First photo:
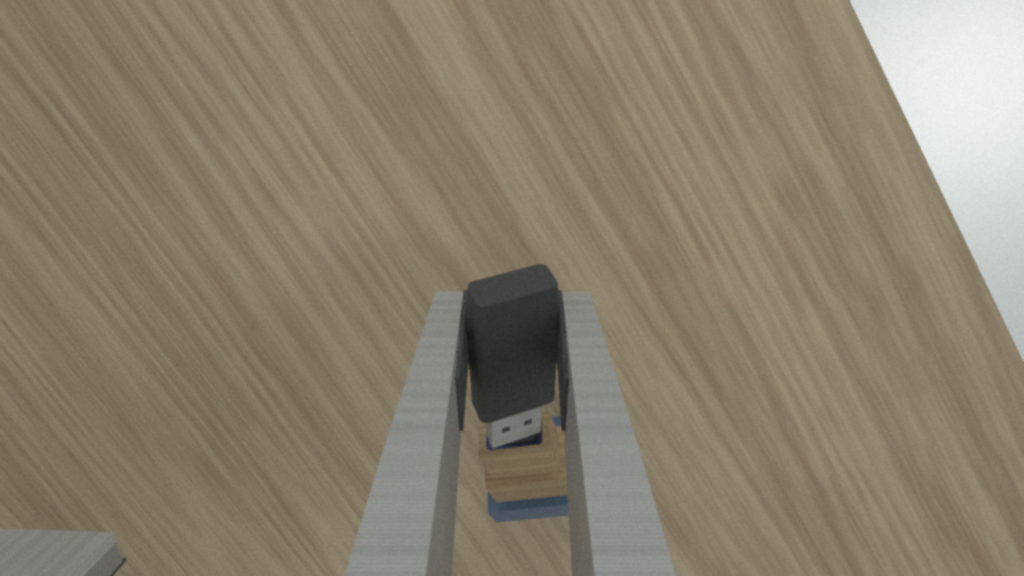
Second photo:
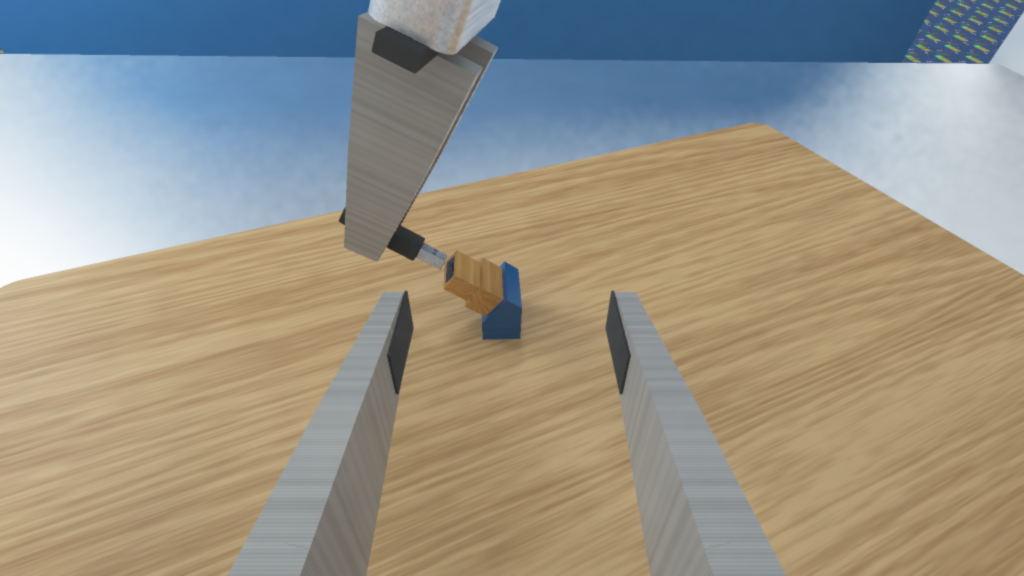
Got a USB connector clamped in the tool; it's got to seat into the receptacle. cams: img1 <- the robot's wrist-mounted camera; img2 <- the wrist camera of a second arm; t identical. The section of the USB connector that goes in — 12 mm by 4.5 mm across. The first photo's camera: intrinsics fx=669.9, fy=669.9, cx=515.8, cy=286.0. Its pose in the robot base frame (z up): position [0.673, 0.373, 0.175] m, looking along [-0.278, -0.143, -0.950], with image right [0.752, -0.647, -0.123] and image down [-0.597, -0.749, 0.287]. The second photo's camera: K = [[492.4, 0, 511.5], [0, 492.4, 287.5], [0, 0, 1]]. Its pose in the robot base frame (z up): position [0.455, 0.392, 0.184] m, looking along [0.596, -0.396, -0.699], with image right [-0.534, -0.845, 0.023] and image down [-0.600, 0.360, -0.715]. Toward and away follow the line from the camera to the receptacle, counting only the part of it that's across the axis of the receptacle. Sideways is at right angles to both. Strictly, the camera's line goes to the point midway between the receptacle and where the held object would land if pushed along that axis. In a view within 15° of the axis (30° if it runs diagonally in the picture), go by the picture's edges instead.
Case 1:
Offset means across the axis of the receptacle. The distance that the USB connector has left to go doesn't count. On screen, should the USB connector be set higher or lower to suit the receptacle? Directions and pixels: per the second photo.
lower

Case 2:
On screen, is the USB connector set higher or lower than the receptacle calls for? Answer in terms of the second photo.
higher

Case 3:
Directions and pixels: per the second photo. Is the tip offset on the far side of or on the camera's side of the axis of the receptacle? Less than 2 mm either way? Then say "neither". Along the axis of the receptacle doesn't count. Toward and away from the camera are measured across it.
neither

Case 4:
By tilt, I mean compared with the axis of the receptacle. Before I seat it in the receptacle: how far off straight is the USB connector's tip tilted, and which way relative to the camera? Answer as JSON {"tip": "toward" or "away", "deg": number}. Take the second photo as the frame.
{"tip": "toward", "deg": 17}

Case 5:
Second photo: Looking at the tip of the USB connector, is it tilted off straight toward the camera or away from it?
Toward

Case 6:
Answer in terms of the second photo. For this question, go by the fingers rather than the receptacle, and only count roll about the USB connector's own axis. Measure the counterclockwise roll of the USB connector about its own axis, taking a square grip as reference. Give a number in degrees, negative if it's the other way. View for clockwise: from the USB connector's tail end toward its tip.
22

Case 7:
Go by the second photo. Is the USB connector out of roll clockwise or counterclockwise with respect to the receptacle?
counterclockwise

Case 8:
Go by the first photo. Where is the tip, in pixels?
[513, 432]

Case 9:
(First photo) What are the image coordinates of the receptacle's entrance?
[513, 435]

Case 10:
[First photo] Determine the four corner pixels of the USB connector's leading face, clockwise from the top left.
[485, 433], [533, 417], [541, 432], [492, 448]

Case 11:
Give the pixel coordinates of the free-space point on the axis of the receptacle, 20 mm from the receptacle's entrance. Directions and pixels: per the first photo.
[492, 397]

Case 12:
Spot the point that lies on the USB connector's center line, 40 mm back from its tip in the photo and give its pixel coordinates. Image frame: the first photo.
[512, 310]

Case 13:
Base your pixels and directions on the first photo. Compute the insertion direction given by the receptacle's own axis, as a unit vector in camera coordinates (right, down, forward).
[0.23, 0.58, 0.78]

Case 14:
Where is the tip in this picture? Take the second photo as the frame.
[444, 262]

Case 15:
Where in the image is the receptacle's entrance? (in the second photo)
[450, 269]

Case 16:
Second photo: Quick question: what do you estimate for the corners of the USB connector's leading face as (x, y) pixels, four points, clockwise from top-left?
[447, 254], [445, 261], [440, 270], [443, 262]

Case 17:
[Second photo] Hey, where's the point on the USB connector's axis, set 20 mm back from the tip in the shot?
[403, 241]

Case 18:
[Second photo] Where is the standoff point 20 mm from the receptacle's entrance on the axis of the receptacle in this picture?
[411, 249]

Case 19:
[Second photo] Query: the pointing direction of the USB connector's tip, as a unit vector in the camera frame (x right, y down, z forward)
[0.87, 0.46, 0.19]

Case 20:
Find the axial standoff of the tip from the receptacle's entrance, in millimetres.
4 mm

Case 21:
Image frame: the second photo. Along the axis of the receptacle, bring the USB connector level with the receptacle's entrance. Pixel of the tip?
[451, 266]

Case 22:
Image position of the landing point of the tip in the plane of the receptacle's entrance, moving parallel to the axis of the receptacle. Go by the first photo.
[517, 439]
